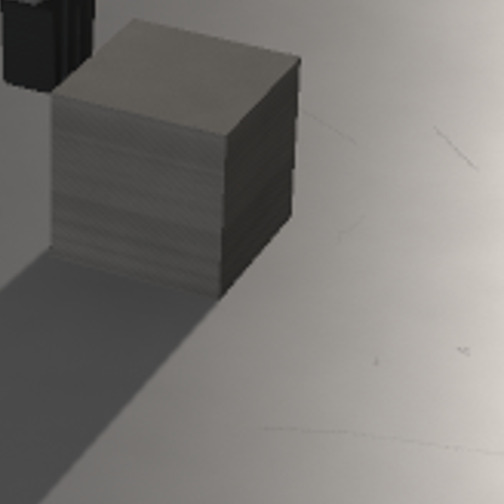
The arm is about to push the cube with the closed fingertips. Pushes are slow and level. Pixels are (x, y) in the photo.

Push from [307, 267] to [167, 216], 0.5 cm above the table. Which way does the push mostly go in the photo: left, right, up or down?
left

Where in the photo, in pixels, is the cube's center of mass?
[175, 156]

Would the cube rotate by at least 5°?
No.
